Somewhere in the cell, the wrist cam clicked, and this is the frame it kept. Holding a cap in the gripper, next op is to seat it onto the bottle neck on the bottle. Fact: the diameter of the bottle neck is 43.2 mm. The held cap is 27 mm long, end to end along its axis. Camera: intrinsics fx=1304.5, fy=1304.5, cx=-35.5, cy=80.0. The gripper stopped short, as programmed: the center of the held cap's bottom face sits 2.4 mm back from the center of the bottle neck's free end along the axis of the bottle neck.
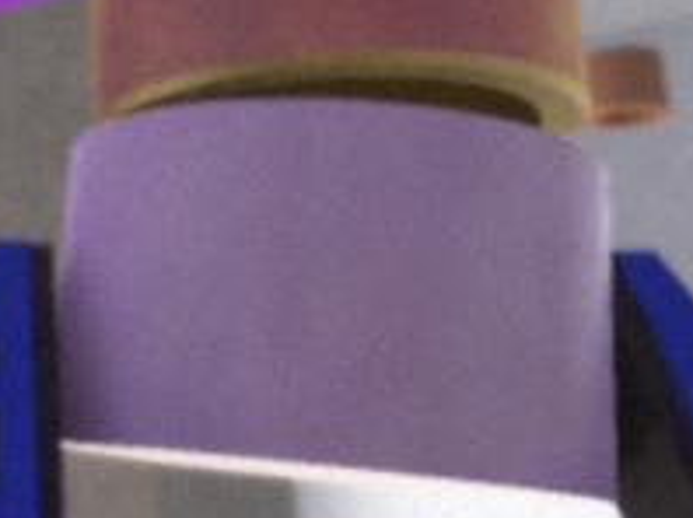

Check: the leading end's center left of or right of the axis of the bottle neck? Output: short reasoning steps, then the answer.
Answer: Leading end at [325, 170], bottle neck at [331, 138]
Gap along the axis ≈ 2.4 mm
Pushed straight on, it lands at [323, 145]
Its miss has a component of 7.8 px left
Scale that way ≈ 11.32 px/mm
Offset = 7.8 / 11.32 = 0.7 mm
=> Left
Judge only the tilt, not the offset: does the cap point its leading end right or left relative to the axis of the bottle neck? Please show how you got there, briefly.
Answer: Leading end at [325, 170]
20 mm back along its center line: [318, 393]
If it were straight, that would be at [341, 393]
The difference has a component of 23.1 px left
At about 11.87 px/mm, that's 23.1 / 11.87 = 1.9 mm
Its tail end leans asin(1.9 / 20) = 5° that way, so its leading end points right
=> Right
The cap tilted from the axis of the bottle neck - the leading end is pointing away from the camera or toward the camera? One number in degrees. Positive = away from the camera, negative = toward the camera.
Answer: 0
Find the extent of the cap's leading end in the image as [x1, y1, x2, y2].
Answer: [74, 97, 606, 223]
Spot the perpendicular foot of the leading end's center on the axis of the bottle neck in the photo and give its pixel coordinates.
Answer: [332, 164]
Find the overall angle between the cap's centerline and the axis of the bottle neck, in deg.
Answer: 6 deg
